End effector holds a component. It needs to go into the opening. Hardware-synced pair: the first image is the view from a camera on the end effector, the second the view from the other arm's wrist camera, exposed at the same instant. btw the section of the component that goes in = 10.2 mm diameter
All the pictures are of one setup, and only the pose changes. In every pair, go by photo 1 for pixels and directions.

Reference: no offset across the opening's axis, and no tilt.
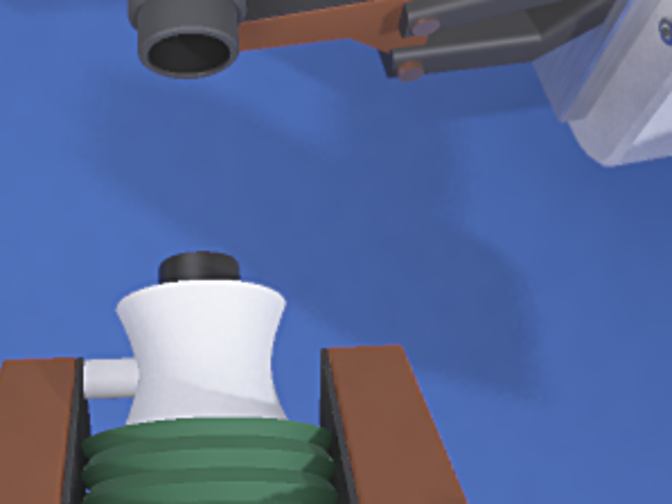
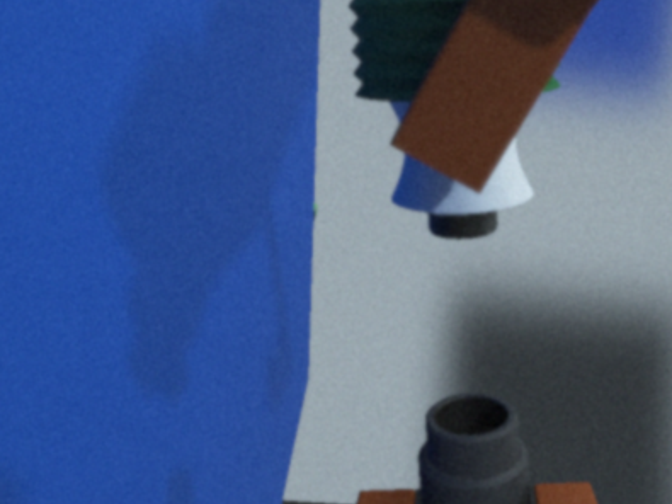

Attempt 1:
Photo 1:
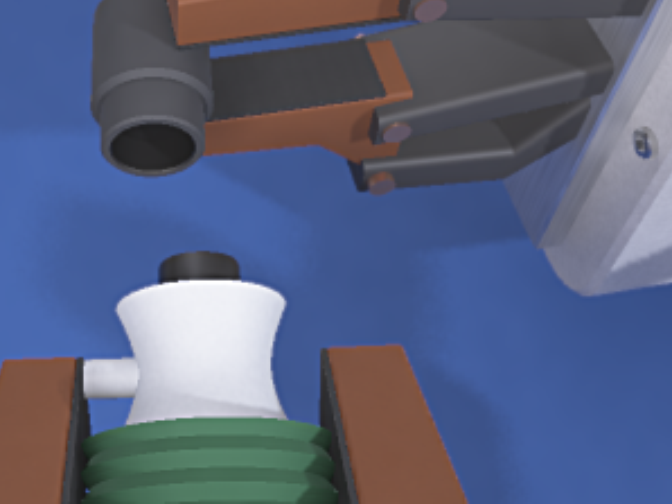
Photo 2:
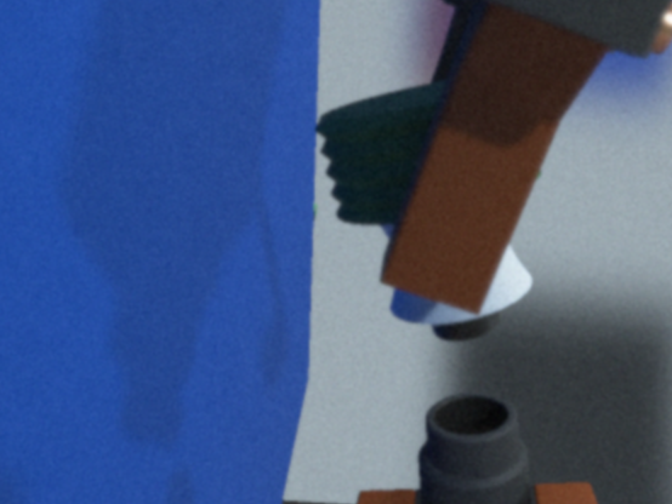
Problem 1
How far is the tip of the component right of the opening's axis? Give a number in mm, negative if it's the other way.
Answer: 5
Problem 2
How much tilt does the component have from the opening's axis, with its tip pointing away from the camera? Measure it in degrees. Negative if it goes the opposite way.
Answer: -9

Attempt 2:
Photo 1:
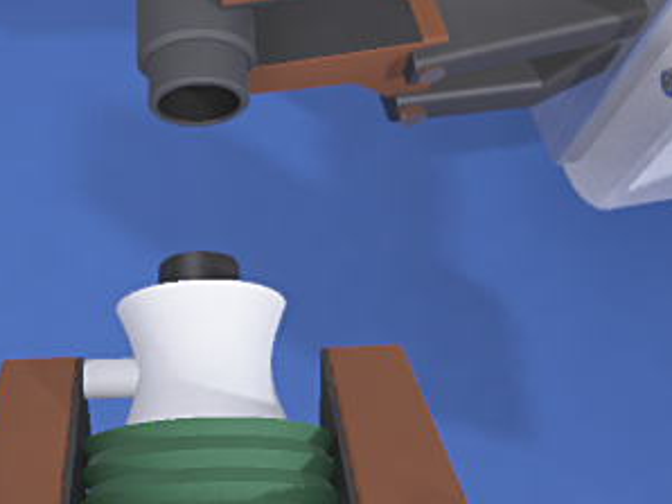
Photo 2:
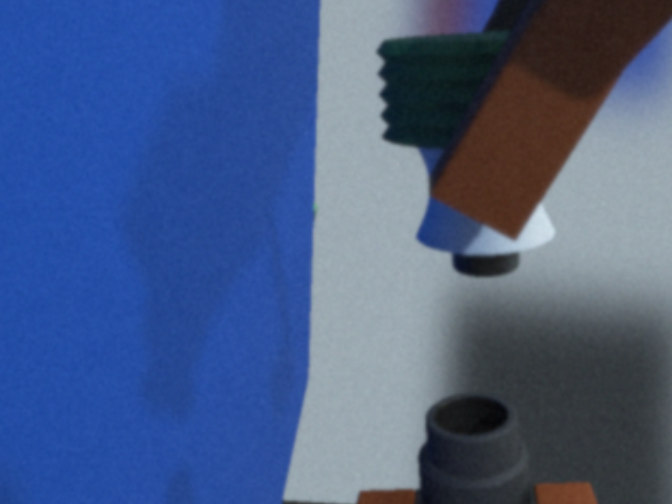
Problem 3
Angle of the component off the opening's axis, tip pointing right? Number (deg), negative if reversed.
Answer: 0
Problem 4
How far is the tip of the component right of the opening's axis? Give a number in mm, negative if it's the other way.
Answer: -1
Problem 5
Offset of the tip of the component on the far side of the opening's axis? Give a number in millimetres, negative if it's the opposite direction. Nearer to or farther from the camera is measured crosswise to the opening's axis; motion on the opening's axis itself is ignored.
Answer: -3
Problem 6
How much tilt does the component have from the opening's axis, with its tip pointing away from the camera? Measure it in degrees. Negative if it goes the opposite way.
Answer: 0

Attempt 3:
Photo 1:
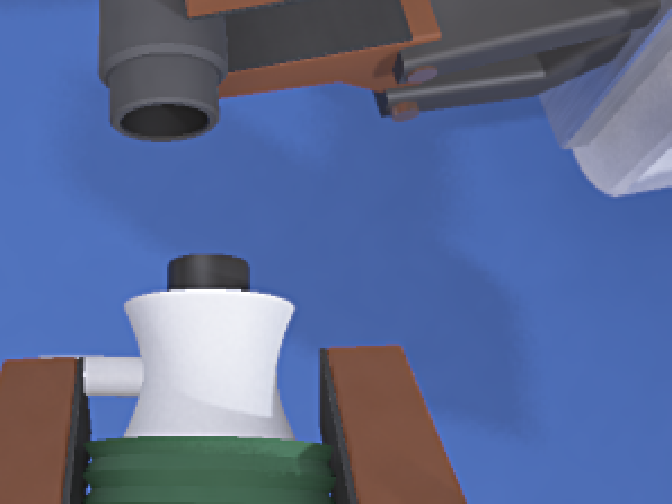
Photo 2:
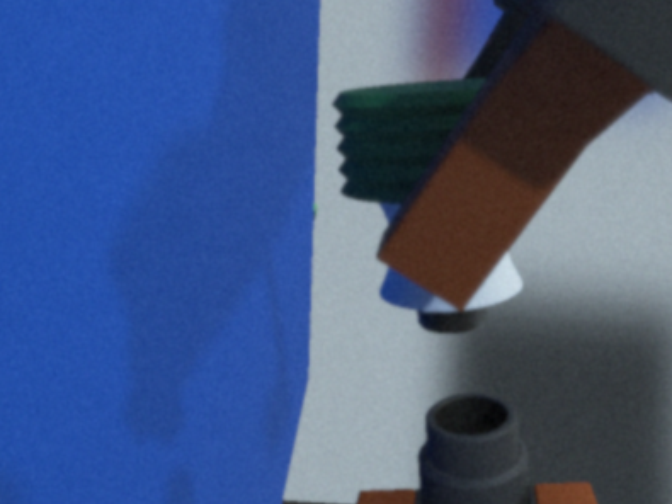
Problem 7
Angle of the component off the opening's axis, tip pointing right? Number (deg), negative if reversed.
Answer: 3
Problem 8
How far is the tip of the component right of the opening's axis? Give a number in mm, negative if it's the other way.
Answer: 5
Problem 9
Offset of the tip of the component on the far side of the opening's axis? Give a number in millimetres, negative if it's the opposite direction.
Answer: 2
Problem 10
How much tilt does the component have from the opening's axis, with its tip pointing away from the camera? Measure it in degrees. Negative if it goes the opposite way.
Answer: -1

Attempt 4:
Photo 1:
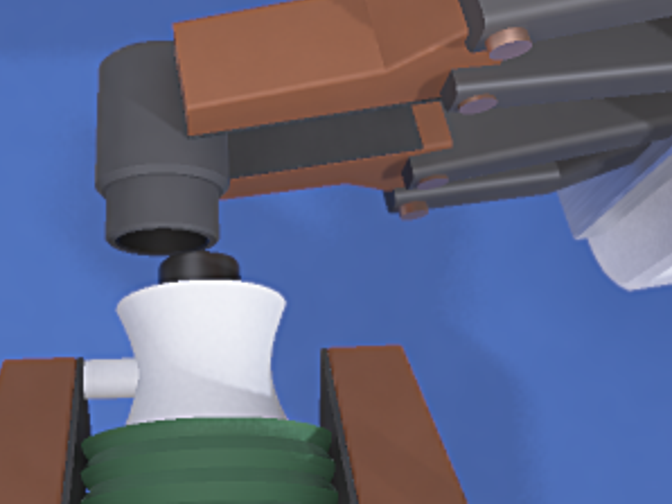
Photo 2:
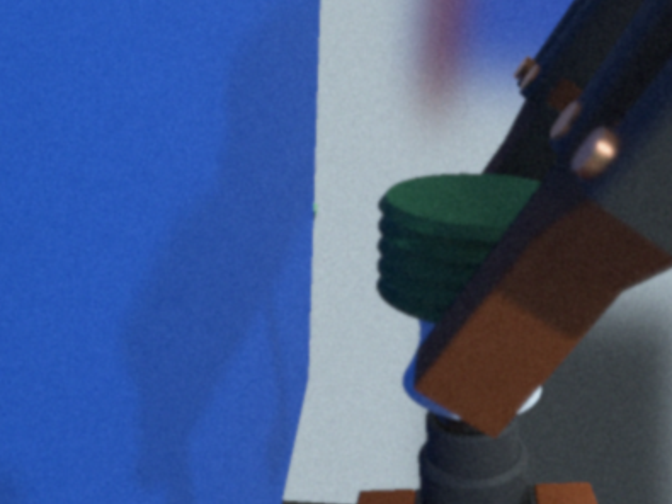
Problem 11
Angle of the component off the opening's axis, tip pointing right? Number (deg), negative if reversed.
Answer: -1
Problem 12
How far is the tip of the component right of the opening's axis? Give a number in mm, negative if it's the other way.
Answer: 4
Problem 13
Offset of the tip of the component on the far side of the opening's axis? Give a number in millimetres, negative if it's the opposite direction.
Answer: 0
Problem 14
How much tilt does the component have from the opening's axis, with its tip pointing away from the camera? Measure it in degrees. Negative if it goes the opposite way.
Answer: 5

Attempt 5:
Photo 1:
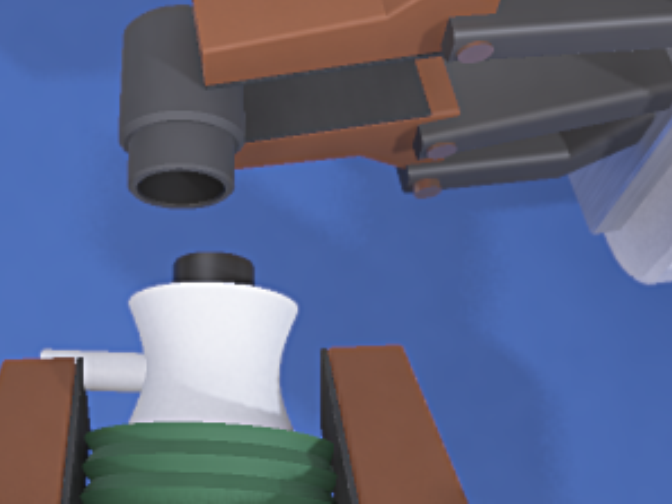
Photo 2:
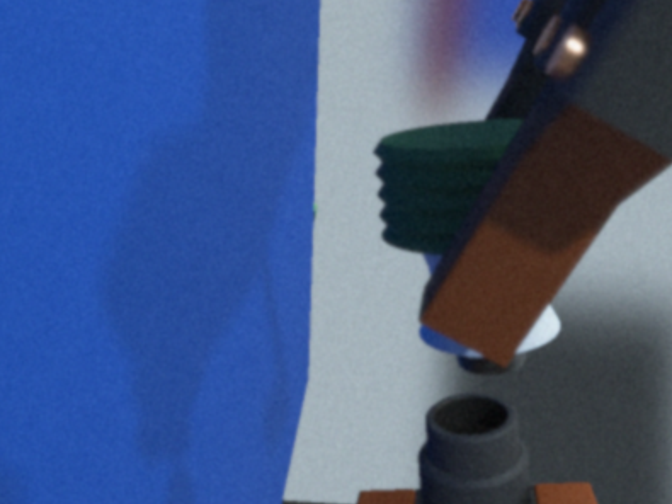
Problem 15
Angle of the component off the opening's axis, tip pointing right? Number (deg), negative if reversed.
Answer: 2
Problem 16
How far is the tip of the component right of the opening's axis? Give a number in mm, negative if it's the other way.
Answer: 4
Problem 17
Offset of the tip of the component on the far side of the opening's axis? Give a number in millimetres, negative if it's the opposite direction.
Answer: -3
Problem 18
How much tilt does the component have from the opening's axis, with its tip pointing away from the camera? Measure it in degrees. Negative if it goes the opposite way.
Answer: -2
